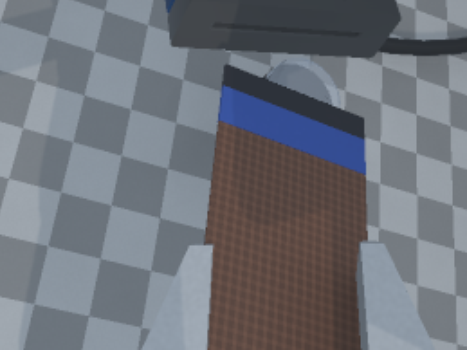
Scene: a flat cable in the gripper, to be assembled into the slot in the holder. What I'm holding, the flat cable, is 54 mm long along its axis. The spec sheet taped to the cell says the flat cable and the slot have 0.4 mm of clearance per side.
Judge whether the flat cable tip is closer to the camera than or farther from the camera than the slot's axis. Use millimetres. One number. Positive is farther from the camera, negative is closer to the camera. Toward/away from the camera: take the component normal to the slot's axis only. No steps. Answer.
1.8

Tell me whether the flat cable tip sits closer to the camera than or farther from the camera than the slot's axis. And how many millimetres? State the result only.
Farther, 1.8 mm

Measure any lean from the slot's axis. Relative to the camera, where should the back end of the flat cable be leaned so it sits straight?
Away from the camera

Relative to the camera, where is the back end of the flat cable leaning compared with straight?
Toward the camera

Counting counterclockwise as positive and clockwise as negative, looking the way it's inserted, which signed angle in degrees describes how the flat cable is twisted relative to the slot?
-9°

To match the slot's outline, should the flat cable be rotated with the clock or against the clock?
against

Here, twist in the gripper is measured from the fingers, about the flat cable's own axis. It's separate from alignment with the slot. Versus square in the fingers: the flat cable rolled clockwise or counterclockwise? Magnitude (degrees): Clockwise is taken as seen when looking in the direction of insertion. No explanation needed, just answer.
Clockwise, 30 deg

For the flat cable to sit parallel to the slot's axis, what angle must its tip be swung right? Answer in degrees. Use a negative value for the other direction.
-11

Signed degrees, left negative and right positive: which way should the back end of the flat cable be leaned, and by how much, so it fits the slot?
+11°

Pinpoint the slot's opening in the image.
(288, 31)

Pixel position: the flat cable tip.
(295, 92)

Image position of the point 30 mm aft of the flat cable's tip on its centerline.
(288, 284)

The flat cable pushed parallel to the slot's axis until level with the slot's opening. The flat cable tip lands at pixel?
(284, 38)

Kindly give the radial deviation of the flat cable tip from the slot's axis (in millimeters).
2.0 mm
